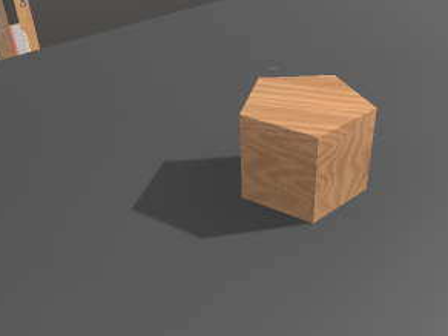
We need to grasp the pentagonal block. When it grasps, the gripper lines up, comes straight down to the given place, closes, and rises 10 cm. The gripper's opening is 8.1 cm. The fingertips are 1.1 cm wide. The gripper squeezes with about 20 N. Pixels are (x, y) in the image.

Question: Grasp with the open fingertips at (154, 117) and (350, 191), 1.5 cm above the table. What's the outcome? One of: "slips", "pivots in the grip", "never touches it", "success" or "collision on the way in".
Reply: success
